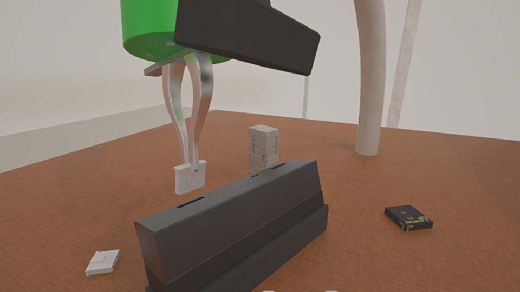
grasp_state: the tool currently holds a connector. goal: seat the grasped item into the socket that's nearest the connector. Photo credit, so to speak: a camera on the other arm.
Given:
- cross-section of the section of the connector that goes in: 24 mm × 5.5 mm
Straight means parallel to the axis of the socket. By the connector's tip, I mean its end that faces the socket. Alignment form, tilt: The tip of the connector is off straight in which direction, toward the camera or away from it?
The tip is off straight by 17° away from the camera.

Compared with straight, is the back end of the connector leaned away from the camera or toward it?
Toward the camera

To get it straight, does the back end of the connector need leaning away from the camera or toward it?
Away from the camera

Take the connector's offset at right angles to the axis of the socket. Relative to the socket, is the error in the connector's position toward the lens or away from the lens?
Toward the lens

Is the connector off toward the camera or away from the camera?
toward the camera

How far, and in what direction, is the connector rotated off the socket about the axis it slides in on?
6 degrees counterclockwise

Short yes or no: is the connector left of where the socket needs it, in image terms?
No

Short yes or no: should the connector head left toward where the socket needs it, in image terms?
Yes

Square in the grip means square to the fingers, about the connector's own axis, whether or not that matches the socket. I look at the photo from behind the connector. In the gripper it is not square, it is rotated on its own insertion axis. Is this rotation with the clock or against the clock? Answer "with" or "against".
against

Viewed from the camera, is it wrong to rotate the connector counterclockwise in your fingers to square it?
Yes

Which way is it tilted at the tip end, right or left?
left

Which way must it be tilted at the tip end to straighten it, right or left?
right

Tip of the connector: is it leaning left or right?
Left.
